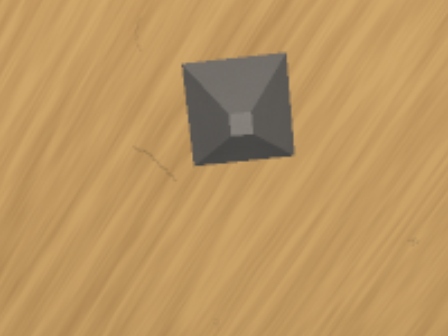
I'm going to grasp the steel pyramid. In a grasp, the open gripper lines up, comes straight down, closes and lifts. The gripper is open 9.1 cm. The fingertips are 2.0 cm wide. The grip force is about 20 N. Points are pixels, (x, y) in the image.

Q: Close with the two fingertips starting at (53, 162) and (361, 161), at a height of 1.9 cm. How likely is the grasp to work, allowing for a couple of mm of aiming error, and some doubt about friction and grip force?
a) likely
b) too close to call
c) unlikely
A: a
